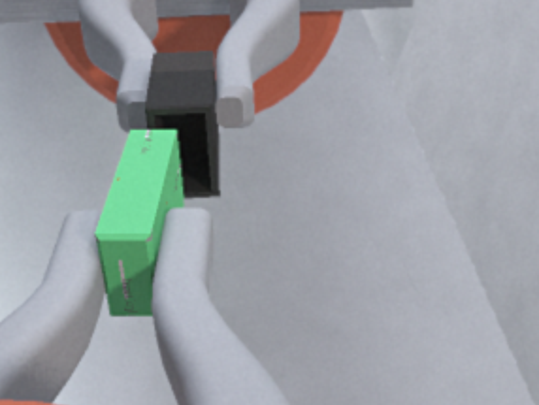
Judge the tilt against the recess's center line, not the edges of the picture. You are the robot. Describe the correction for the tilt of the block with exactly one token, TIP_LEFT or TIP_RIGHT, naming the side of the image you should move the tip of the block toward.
TIP_LEFT
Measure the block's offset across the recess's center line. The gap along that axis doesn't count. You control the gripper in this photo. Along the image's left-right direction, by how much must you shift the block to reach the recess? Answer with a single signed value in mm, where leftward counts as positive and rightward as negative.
-4.3 mm
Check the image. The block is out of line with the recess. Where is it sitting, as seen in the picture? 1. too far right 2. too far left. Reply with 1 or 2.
2
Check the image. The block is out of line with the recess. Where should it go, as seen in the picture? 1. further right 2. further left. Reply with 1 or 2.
1
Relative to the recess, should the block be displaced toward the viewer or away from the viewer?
Toward the viewer
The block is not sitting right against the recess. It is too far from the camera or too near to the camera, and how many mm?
Too far from the camera, by 1.9 mm.
